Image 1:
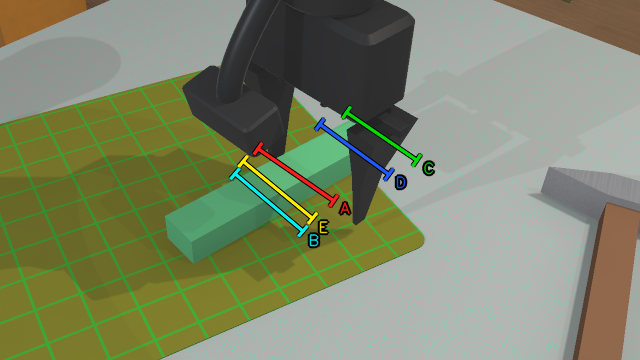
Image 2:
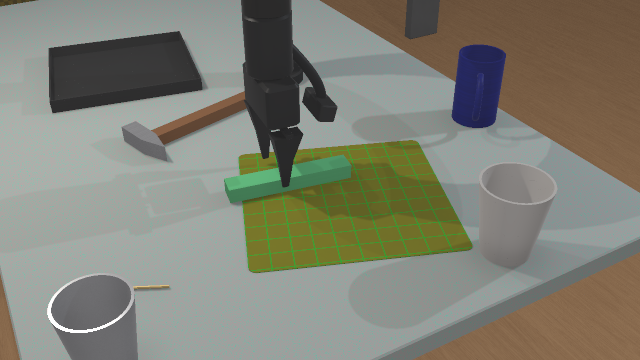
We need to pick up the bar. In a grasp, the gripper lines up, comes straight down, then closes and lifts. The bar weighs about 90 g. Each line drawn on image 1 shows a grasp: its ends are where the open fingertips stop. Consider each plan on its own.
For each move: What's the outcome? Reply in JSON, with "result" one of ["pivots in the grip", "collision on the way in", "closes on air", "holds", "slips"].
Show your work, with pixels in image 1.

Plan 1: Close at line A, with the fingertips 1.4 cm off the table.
Open fingertips: [257, 148] and [333, 200]
Way in: clear.
The fingers overlap it by 0.6 cm from their tips.
Width at the pads: 2.9 cm
Once gripped, the pads press on it head-on.
Weight: about 90 g
Center of mass: [282, 183], 1.0 cm horizontally from the middle of where it's gripped
The pads can hold that.
Answer: {"result": "holds"}

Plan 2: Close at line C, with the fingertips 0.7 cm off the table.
Open fingertips: [346, 112] and [416, 160]
Way in: clear.
Between the pads: nothing. They close 0.6 cm to the side of it.
Answer: {"result": "closes on air"}
